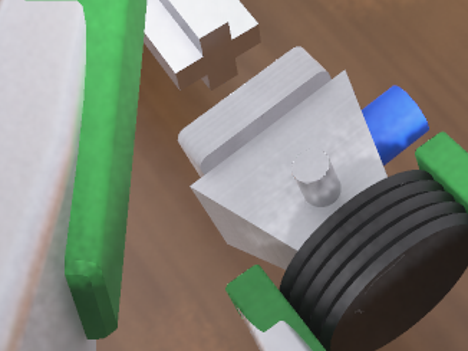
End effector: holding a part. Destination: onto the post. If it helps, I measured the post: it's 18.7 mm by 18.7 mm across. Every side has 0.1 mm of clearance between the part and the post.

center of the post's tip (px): (219, 57)
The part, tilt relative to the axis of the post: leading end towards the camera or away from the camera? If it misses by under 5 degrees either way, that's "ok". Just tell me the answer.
away
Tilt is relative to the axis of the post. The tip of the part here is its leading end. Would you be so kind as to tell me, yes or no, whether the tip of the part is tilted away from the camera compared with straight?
Yes
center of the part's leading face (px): (261, 131)
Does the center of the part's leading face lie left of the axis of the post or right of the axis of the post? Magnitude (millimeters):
left, 2.5 mm
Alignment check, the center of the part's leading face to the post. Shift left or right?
right
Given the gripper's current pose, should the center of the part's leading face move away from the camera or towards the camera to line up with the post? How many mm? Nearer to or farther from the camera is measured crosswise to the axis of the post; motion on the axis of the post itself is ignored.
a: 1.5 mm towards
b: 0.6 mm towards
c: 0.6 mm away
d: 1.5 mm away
d
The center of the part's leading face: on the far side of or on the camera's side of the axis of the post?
camera's side
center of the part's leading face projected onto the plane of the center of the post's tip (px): (206, 62)
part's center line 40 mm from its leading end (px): (392, 276)
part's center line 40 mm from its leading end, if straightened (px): (394, 301)
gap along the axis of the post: 18.8 mm
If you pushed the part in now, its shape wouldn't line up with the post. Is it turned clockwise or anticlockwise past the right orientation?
It's turned anticlockwise past it.
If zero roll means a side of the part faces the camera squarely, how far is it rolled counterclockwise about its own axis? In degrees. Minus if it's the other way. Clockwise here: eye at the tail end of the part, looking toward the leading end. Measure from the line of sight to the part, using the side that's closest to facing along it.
-9.0
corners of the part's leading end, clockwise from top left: (173, 134), (300, 41), (337, 128), (224, 215)
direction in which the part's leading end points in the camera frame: [-0.58, -0.51, 0.64]
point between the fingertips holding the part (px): (342, 219)
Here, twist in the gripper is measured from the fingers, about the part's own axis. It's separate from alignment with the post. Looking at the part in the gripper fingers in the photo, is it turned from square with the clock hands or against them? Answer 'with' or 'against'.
against
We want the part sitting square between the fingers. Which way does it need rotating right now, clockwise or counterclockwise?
It needs rotating clockwise, by 3.4°.
